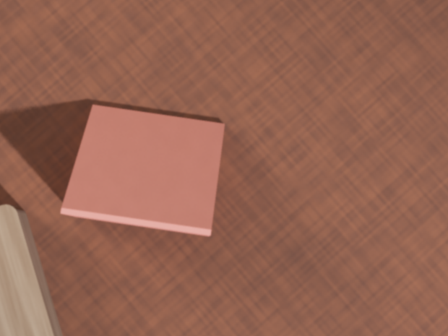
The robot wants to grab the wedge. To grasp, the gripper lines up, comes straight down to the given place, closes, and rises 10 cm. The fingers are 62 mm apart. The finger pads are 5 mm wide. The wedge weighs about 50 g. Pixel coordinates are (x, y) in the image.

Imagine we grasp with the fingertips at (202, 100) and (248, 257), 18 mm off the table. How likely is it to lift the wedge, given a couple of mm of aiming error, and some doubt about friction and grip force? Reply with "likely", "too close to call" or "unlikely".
unlikely
